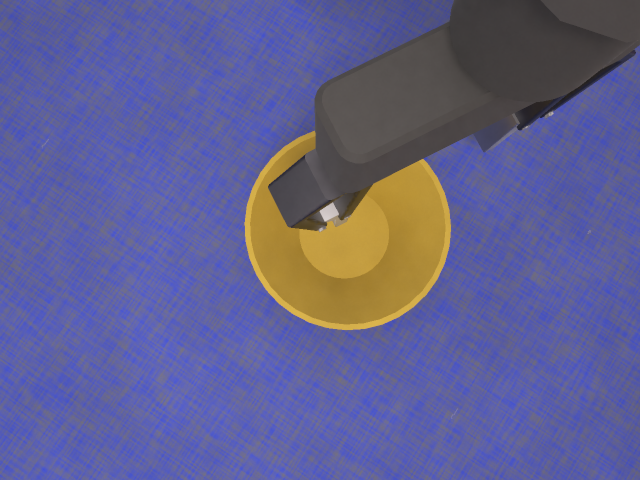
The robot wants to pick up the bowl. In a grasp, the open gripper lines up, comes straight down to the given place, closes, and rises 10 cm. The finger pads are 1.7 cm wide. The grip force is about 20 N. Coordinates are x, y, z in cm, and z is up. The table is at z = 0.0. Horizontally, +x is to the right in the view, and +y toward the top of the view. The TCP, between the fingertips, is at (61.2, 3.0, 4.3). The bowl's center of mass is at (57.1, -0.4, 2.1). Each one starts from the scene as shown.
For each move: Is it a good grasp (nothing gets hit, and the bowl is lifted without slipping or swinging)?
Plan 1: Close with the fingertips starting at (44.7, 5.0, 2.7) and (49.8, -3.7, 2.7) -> No
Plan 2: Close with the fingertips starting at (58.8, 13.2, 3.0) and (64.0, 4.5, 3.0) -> No
